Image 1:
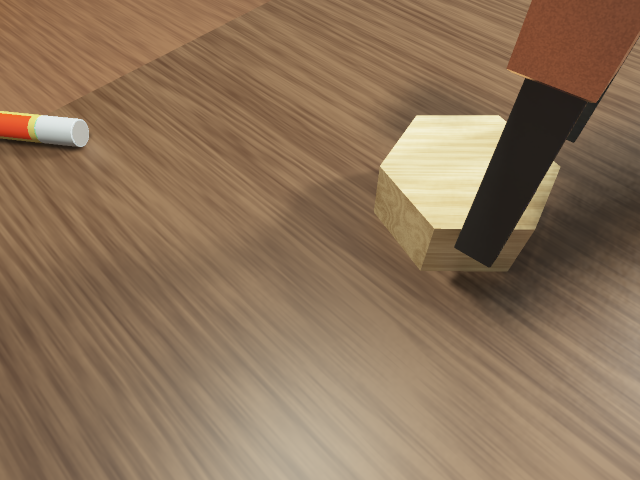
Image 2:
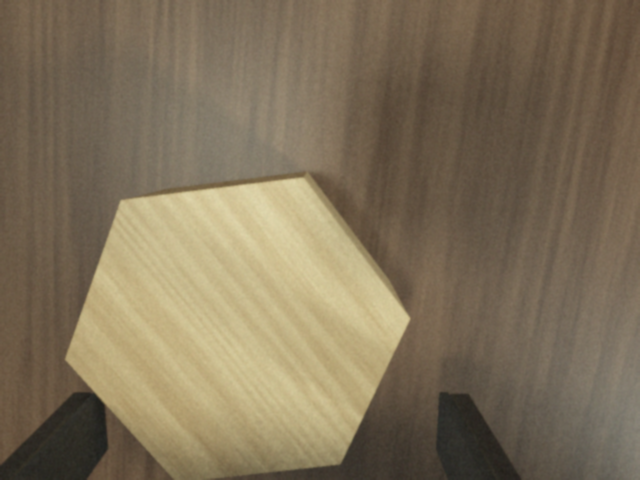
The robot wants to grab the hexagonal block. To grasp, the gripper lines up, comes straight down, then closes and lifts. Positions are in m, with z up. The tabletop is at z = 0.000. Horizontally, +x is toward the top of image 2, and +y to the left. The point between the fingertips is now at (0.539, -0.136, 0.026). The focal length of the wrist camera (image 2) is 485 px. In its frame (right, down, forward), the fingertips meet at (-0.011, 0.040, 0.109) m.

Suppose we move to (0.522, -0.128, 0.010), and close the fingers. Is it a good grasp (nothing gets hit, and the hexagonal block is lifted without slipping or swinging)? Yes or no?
No

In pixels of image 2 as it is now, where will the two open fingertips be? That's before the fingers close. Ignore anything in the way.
(107, 448) and (389, 449)

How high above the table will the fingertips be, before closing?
0.010 m
